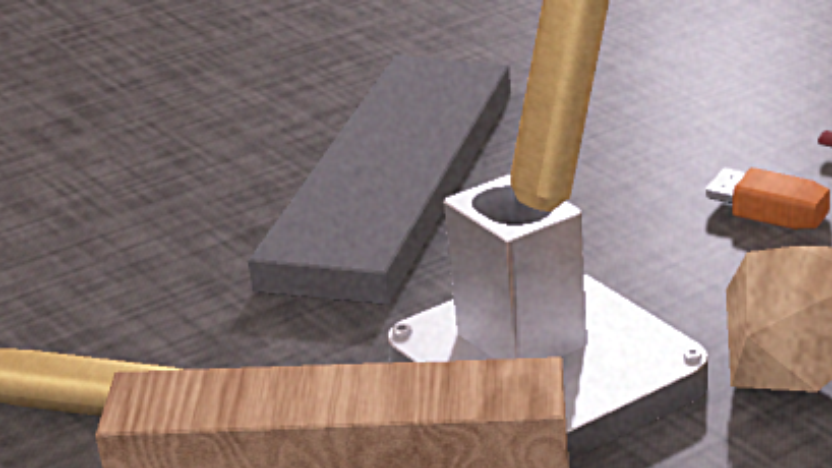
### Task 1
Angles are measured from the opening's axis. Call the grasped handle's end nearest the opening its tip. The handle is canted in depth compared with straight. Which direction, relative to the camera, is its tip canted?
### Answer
Toward the camera
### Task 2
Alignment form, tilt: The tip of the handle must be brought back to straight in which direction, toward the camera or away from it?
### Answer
The tip must be brought back 13° away from the camera.
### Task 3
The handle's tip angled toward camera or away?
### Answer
toward
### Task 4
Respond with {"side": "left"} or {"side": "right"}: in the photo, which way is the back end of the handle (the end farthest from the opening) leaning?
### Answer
{"side": "right"}
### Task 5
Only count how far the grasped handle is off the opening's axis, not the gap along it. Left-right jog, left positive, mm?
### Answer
6.0 mm
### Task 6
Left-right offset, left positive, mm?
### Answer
-6.0 mm
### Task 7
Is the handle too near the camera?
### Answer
Yes
